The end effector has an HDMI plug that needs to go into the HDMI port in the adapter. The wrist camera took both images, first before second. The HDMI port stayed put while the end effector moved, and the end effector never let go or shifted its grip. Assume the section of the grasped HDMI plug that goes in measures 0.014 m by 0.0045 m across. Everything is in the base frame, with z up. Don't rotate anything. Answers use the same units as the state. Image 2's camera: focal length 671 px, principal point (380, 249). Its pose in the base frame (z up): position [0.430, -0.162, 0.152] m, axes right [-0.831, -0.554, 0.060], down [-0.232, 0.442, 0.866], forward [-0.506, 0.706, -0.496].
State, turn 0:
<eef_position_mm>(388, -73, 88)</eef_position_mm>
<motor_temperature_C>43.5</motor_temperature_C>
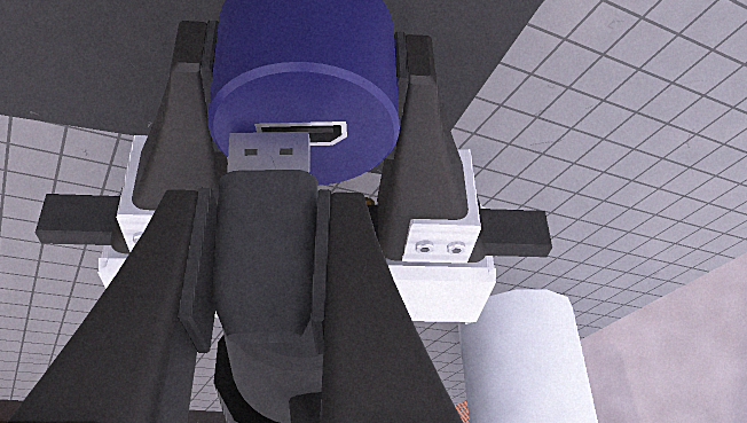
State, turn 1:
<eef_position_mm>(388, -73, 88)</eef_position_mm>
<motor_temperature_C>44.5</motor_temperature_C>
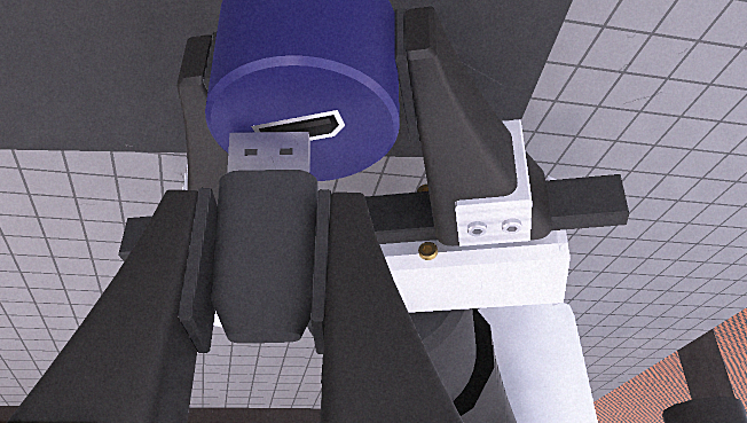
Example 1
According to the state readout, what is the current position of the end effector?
(388, -73, 88)
